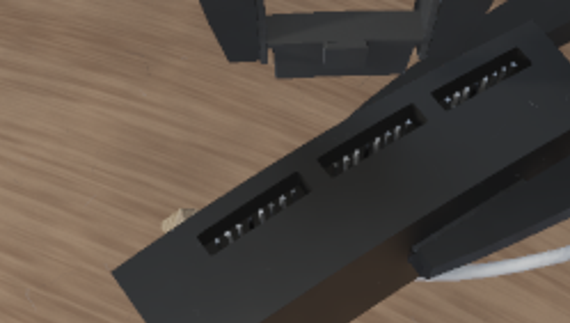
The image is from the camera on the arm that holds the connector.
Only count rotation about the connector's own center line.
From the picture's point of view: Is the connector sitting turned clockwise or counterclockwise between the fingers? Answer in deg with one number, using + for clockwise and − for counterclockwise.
0
